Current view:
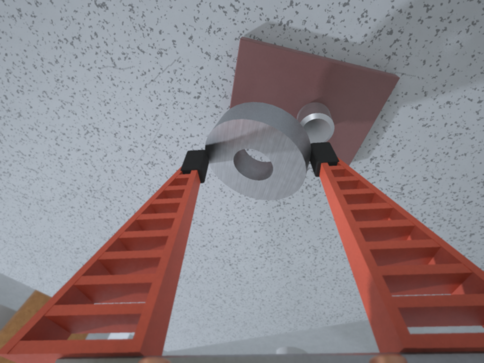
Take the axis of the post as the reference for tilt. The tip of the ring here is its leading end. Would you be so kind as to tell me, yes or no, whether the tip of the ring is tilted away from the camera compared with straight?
No

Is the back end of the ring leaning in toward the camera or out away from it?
away

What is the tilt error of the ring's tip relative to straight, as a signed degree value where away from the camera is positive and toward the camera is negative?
-8°

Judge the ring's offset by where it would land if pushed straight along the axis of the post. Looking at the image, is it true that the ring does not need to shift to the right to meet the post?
No

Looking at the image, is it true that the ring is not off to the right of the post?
Yes

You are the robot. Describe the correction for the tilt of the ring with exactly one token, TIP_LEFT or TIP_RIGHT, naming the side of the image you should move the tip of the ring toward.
TIP_LEFT

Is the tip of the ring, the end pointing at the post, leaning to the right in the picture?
Yes

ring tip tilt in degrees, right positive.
13
